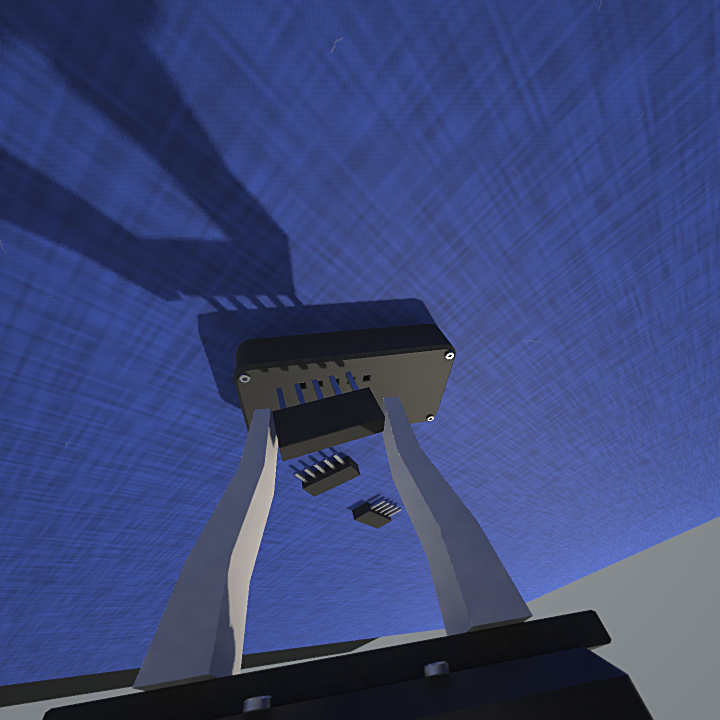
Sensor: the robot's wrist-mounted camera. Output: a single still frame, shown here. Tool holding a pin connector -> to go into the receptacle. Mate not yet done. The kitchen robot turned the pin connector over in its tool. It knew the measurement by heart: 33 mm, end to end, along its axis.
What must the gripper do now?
Swing the pin connector's rear end 7° left, pivoting on its leading end. Turn it 2° clockwise, as seen from its rear end. Shift the pin connector 9.4 mm right and 8.4 mm away from the camera. Then push it straight in.

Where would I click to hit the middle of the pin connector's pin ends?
[314, 381]

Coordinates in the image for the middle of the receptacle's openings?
[335, 382]

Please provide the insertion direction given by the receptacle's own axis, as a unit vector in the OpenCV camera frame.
[-0.23, -0.63, 0.74]

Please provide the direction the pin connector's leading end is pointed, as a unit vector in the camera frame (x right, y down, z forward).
[-0.34, -0.61, 0.71]

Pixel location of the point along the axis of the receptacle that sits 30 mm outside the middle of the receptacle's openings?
[347, 430]

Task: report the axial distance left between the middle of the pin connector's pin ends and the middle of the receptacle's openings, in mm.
5.2 mm

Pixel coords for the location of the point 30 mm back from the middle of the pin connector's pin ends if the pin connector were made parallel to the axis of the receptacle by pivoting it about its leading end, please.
[323, 434]

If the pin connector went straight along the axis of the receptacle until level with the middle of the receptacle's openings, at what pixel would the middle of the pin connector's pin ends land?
[313, 373]
